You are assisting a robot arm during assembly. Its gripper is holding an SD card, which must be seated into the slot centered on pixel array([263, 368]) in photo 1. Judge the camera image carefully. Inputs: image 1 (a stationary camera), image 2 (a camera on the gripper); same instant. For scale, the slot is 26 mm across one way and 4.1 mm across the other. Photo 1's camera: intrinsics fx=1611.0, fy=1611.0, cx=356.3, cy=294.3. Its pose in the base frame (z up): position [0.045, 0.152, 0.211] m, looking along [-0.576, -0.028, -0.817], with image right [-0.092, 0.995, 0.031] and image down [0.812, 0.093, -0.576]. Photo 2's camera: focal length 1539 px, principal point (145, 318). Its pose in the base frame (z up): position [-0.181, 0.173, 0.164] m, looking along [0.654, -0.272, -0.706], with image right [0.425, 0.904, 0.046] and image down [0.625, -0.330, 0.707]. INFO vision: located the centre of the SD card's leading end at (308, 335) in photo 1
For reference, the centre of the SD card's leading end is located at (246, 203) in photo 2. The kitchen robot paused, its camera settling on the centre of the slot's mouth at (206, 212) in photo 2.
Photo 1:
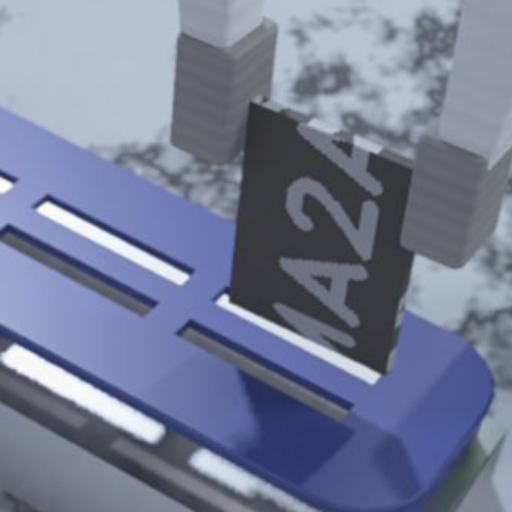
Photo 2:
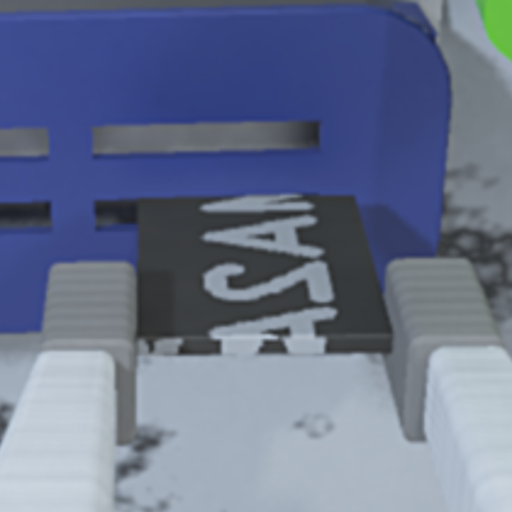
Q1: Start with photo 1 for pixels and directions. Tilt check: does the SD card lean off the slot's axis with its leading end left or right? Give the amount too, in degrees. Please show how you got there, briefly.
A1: Leading end at (308, 335)
30 mm back along its center line: (337, 147)
If it were straight, that would be at (347, 152)
The difference has a component of 10.9 px left
At about 8.37 px/mm, that's 10.9 / 8.37 = 1.3 mm
Its rear end leans asin(1.3 / 30) = 2° that way, so its leading end points right
Answer: Right, 2°
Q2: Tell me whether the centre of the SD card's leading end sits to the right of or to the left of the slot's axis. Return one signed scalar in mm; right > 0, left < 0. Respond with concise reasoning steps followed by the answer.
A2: Leading end at (308, 335), slot at (263, 368)
Gap along the axis ≈ 5.7 mm
Pushed straight in, it lands at (302, 367)
Its miss has a component of 37.8 px right
Scale that way ≈ 7.51 px/mm
Offset = 37.8 / 7.51 = 5.0 mm
Answer: 5.0
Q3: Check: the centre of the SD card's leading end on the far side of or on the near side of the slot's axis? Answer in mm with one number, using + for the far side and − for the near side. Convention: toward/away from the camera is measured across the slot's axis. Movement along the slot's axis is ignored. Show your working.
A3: Photo 1: leading end at (308, 335), slot at (263, 368)
Photo 2: leading end at (246, 203), slot at (206, 212)
Let g be the gap along the axis, d the offset away from photo 1's camera, and s the offset to the right in photo 1
s ≈ 5.0 mm
In photo 1 it looks 5.4 mm out along the axis: 0.73 g + 0.68 d - 0.01 s = 5.4
In photo 2 it looks -0.2 mm out along the axis: 0.43 g - 0.88 d - 0.21 s = -0.2
Solving: g = 5.7 mm, d = 1.8 mm
Answer: 1.8
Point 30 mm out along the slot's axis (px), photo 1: (297, 190)
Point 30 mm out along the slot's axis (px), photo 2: (230, 340)
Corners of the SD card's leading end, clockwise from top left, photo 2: (138, 196), (354, 194), (353, 211), (138, 213)
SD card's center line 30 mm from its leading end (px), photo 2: (263, 335)
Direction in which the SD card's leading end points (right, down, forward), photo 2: [0.00, -0.48, 0.88]
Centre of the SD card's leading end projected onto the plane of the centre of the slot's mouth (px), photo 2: (241, 183)
